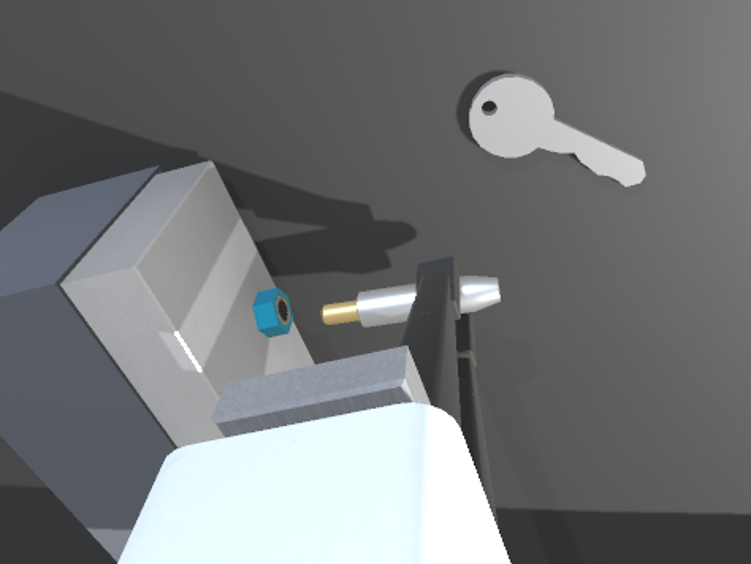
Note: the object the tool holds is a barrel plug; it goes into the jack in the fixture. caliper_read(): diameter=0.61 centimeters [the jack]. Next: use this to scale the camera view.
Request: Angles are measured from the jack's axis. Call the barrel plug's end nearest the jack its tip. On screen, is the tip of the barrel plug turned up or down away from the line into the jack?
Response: up
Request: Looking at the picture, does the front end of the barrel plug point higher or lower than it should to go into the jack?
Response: higher
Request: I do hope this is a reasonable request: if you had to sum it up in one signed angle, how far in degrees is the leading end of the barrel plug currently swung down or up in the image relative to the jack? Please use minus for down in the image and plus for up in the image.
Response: +4°
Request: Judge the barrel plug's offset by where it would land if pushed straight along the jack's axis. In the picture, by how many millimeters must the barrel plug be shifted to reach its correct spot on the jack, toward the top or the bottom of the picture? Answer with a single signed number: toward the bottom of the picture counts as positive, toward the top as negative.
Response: -3.7 mm
